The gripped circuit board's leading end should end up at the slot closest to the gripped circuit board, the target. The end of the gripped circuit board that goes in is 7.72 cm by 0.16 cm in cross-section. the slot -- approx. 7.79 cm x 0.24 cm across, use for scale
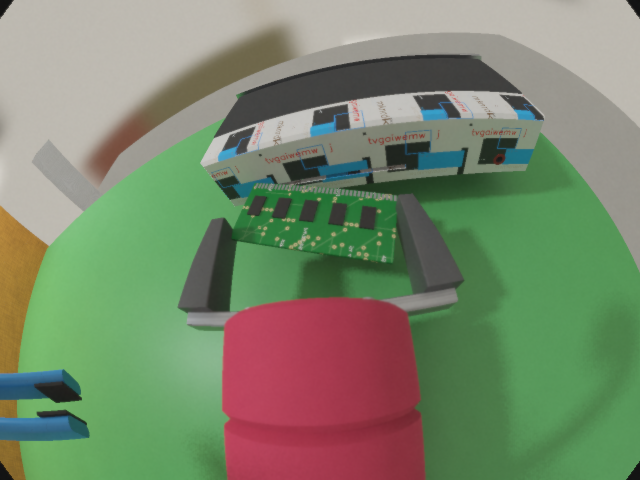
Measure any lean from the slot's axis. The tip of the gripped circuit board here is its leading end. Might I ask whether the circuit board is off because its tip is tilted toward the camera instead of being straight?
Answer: Yes

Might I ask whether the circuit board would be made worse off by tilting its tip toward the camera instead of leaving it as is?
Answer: Yes

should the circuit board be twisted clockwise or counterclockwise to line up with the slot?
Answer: counterclockwise

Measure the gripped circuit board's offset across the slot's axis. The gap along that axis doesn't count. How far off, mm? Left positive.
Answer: 5 mm

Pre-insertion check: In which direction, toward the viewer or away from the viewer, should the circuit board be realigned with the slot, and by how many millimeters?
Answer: Toward the viewer, 2 mm

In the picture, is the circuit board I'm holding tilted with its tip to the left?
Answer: No

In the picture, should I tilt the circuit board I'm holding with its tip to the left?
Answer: Yes
